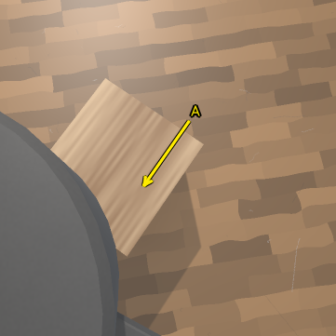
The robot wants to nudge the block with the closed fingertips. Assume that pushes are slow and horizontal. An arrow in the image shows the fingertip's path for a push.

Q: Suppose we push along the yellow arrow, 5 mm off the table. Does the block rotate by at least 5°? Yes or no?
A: Yes

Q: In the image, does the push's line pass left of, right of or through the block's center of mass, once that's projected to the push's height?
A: Right of it

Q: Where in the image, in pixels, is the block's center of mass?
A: (117, 171)
